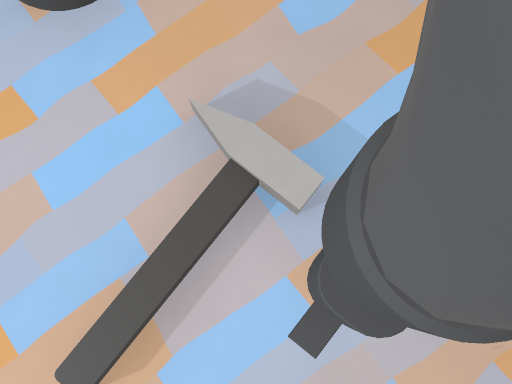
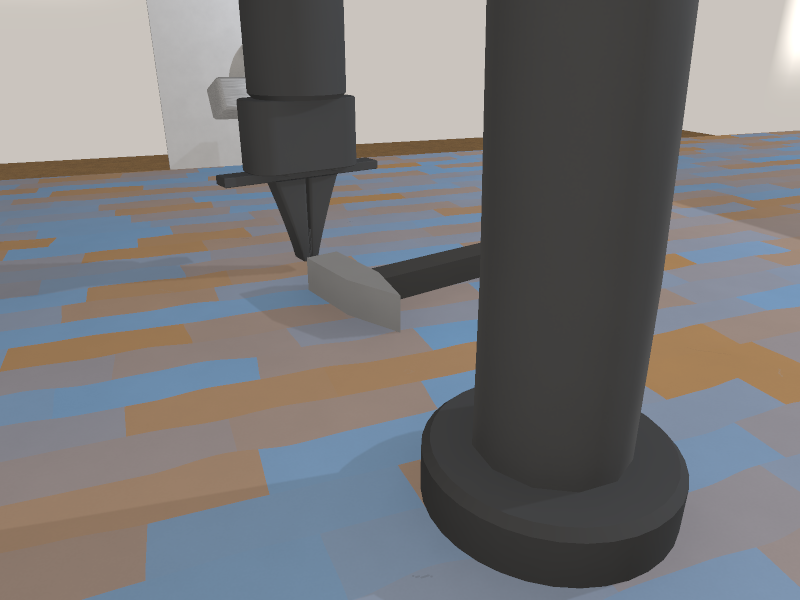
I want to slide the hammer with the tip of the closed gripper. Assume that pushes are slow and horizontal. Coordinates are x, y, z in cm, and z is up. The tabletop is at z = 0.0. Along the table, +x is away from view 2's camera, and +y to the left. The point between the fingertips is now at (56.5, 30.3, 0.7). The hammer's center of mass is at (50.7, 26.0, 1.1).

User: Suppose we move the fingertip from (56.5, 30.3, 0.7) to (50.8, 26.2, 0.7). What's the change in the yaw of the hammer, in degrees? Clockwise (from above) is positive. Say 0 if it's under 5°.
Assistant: 0

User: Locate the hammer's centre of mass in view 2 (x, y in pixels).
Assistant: (362, 284)
